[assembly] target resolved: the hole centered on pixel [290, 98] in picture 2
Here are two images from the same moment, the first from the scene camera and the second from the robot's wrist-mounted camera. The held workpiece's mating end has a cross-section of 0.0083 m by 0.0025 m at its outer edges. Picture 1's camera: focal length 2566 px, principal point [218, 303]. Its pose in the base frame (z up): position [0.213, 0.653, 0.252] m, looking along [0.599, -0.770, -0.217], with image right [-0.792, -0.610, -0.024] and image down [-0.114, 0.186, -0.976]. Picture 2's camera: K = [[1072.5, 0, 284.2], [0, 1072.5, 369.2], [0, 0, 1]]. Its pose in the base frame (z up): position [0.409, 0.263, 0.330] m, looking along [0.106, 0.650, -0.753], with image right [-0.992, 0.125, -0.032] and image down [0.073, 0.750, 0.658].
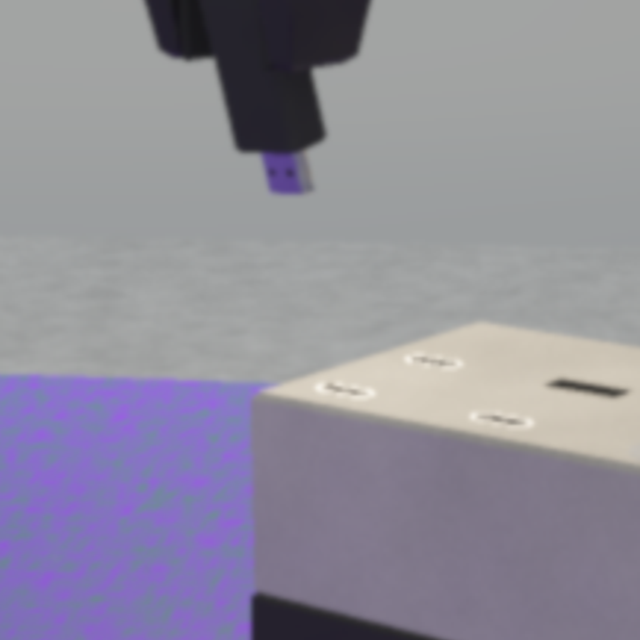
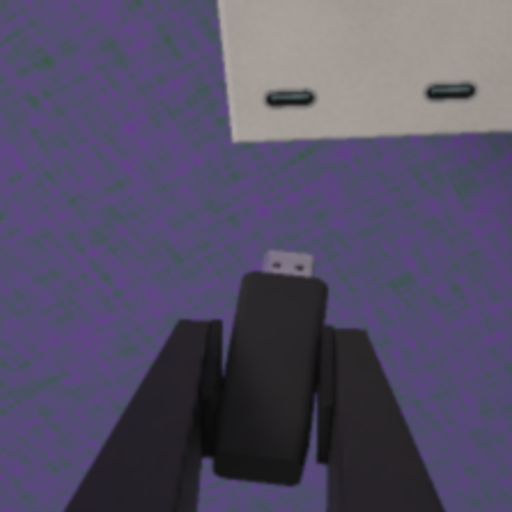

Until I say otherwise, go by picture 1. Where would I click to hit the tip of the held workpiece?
[292, 192]
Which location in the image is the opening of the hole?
[345, 390]
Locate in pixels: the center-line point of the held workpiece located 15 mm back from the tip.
[269, 91]
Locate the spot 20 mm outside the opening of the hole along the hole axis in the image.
[343, 258]
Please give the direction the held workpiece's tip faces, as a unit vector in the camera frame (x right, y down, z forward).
[0.23, 0.93, 0.29]
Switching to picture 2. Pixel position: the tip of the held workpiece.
[290, 256]
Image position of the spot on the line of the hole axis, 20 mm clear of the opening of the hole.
[286, 156]
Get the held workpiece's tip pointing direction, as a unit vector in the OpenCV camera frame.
[0.12, -0.79, 0.60]
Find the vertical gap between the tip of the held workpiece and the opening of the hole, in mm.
31.7 mm
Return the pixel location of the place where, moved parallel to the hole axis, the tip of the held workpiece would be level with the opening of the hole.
[294, 156]
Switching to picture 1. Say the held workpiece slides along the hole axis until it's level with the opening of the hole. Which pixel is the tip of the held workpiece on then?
[296, 407]
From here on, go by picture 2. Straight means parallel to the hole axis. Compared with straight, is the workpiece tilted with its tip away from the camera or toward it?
It's tilted with its tip toward the camera.
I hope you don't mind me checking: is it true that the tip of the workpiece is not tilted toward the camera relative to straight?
No
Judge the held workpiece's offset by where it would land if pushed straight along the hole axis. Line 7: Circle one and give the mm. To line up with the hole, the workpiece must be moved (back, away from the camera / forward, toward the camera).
Forward, toward the camera, 11.5 mm
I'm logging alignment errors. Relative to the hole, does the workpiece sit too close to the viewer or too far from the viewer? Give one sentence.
It sits too far from the viewer.
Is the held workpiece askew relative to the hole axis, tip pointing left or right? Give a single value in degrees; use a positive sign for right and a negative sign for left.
4.4
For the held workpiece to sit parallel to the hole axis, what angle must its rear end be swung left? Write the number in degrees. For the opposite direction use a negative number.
-4.4
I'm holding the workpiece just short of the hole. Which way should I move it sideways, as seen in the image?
Left.
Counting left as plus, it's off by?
-1.4 mm
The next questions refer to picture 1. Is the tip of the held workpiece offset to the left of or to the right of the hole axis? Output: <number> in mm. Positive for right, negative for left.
-7.2
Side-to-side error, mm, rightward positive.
-7.2 mm
